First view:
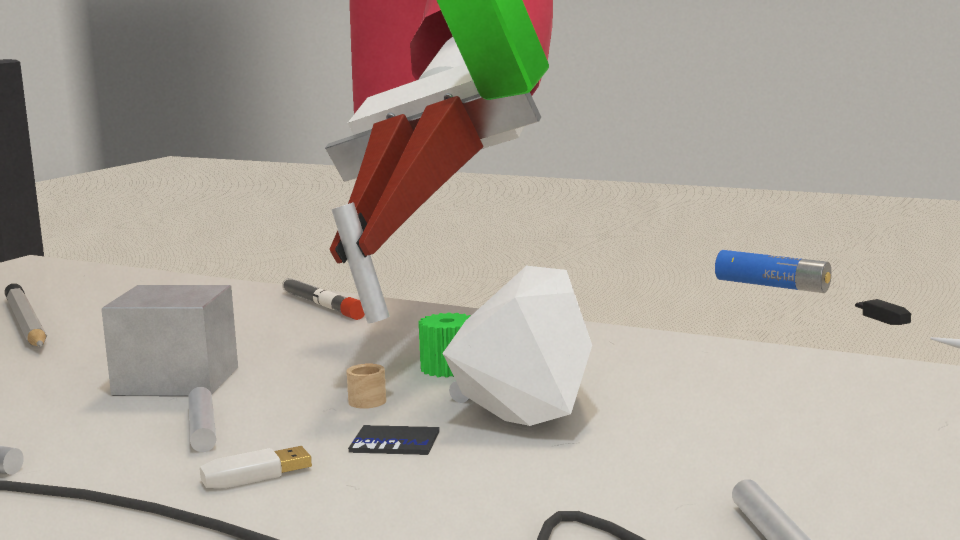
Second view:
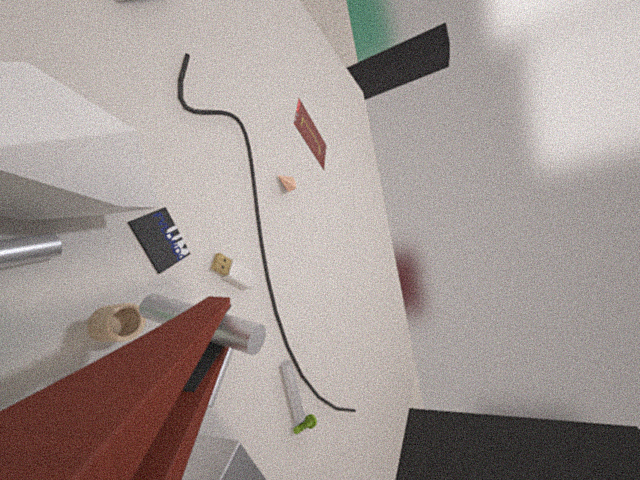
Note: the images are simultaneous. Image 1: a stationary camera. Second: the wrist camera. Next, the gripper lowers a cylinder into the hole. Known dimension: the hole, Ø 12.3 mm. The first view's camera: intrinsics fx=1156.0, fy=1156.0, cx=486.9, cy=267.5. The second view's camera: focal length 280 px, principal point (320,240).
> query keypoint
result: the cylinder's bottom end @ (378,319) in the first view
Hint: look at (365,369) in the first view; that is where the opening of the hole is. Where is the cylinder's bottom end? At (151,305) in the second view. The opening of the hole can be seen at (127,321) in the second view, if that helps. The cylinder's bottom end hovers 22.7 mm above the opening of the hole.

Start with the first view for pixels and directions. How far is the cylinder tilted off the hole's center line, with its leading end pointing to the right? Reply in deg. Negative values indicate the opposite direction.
14
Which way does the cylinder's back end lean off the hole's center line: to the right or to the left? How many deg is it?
Left, 14 deg
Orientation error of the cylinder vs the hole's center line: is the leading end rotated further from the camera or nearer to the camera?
Nearer
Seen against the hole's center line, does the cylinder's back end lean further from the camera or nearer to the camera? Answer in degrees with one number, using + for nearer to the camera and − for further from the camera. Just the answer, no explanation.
-9
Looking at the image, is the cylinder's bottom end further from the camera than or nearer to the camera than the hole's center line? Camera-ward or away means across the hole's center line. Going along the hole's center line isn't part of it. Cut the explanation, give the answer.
Nearer
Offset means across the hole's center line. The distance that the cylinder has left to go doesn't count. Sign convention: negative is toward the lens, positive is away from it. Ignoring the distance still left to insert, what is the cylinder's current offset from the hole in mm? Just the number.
-1.4
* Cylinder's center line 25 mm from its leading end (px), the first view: (361,264)
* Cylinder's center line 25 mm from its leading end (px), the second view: (197,320)
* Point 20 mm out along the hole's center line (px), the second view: (156,319)
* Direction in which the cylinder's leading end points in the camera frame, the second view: [-0.91, -0.12, 0.39]
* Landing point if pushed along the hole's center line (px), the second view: (118,309)
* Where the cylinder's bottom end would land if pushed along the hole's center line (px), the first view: (381,369)
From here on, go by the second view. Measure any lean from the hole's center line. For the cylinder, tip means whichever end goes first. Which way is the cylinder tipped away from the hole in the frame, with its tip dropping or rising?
rising
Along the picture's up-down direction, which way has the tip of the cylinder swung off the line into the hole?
Upward
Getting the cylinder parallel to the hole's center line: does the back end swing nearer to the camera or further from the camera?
Nearer
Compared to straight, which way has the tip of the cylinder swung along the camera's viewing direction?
Toward the camera
